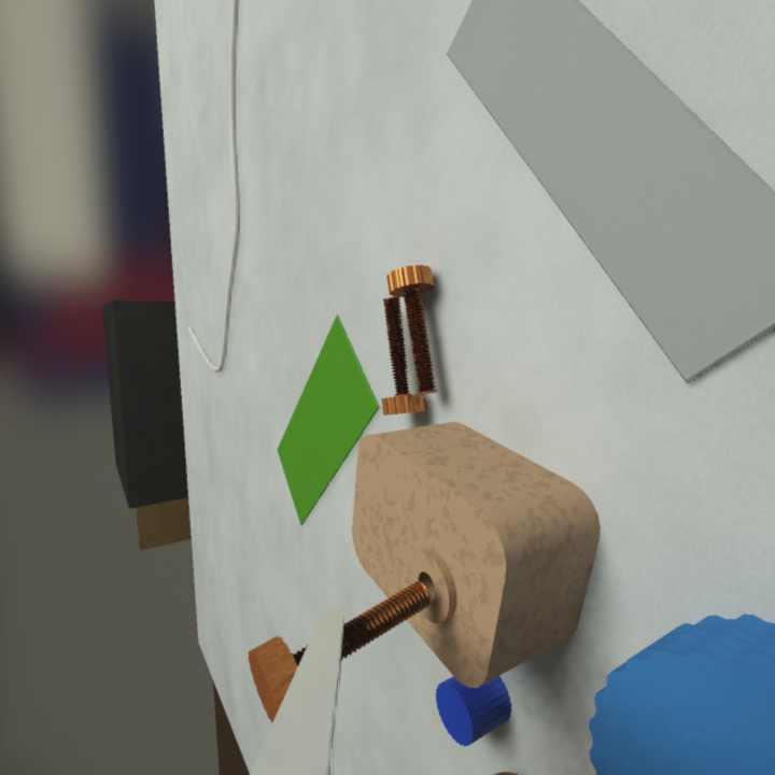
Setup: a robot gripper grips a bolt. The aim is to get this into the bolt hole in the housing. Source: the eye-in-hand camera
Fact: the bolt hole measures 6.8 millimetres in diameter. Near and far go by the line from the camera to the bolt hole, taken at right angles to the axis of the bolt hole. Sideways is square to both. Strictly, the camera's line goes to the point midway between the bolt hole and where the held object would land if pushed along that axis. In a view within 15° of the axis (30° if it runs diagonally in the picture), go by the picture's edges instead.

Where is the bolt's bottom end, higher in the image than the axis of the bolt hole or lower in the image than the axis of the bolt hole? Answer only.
Lower
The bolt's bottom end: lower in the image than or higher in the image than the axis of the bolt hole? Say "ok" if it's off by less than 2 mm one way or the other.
ok
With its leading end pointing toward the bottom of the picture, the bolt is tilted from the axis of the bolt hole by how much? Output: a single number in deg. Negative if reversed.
-8
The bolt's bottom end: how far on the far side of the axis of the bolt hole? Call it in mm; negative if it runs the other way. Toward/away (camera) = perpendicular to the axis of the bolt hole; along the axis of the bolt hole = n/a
-2.8
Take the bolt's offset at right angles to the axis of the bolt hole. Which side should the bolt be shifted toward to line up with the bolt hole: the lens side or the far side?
the far side
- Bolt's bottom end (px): (423, 593)
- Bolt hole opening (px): (426, 586)
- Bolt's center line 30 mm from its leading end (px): (305, 664)
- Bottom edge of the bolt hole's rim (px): (431, 601)
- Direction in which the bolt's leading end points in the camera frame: [0.81, -0.24, 0.54]
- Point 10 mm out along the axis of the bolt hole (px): (391, 599)
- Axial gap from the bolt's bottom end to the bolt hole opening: 3.0 mm
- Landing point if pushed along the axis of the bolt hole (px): (434, 589)
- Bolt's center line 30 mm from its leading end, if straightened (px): (300, 640)
